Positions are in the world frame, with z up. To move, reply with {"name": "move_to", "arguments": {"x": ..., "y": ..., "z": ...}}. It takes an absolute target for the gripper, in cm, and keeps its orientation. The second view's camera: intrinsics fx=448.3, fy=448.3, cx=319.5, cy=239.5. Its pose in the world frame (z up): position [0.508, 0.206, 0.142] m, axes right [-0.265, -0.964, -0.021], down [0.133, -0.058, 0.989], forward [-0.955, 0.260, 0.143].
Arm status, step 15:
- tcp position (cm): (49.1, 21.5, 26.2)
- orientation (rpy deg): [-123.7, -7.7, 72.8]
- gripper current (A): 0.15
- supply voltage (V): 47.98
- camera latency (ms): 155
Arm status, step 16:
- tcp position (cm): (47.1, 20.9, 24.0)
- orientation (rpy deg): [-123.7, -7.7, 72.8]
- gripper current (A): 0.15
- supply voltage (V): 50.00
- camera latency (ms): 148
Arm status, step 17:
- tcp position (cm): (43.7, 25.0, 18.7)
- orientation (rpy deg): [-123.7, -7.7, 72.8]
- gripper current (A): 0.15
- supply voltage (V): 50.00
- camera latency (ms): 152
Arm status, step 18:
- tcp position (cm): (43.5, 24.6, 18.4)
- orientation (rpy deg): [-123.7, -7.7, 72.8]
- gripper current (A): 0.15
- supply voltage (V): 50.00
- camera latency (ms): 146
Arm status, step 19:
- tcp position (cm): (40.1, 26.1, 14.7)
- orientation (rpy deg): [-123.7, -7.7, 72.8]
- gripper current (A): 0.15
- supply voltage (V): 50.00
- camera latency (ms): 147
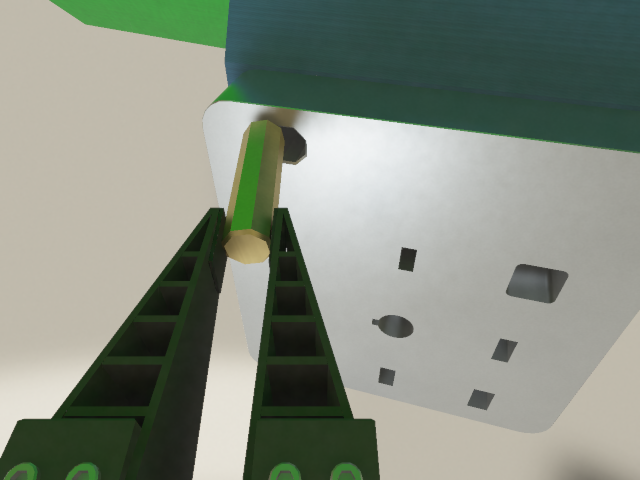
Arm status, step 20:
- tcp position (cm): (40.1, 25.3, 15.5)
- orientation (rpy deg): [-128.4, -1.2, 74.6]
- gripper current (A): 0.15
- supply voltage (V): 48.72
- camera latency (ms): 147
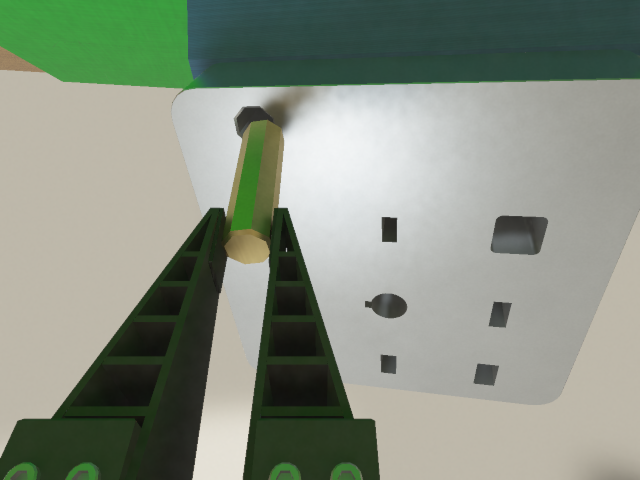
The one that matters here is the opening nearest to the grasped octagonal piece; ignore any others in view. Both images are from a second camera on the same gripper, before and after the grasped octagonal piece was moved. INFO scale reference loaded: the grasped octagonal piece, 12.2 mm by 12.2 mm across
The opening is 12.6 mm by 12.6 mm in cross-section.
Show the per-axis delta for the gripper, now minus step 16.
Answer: (-7.0, 4.4, -8.5)

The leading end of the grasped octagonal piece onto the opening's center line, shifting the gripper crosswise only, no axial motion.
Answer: {"name": "move_to", "arguments": {"x": 40.2, "y": 25.8, "z": 15.5}}
